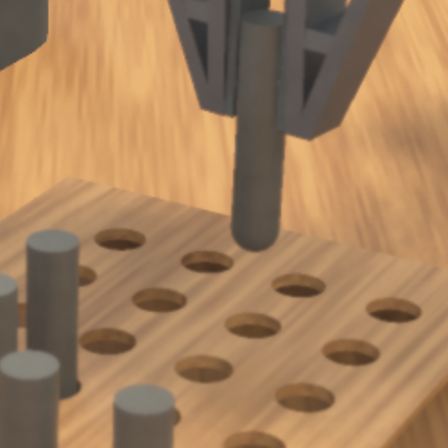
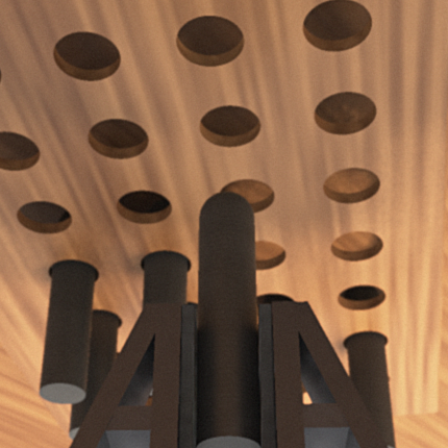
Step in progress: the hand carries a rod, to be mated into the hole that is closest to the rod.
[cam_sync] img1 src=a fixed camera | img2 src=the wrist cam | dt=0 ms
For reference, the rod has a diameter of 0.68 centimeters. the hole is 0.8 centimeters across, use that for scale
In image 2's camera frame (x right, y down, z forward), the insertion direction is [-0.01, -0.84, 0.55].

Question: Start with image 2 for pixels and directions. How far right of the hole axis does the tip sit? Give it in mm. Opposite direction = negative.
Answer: -0.5

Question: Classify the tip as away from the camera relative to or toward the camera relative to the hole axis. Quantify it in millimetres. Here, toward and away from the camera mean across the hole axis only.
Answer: away, 0.1 mm

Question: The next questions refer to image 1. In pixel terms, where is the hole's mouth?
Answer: [253, 325]

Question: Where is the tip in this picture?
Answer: [254, 249]

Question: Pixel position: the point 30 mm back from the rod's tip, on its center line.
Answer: [265, 43]

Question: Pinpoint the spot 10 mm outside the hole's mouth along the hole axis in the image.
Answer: [256, 261]

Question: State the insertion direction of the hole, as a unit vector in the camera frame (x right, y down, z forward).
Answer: [-0.01, 0.90, 0.44]

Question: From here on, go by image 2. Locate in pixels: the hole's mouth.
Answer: [230, 126]

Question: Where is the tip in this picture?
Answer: [226, 197]

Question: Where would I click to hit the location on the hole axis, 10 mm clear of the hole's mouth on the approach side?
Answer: [230, 187]

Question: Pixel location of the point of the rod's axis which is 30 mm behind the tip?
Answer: [228, 419]

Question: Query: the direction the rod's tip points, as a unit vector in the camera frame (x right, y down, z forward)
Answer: [-0.01, -0.83, 0.55]

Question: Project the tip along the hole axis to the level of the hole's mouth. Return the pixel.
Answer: [226, 127]

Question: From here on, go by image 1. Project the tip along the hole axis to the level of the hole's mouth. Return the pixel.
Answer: [249, 324]

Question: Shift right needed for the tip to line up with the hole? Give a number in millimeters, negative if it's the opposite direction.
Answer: +0.4
